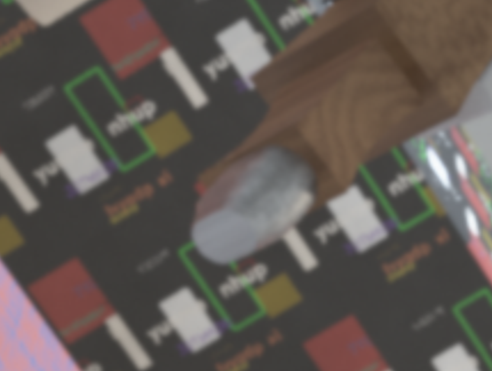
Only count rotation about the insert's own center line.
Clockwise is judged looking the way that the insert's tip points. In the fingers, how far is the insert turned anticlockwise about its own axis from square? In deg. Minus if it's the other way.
-5
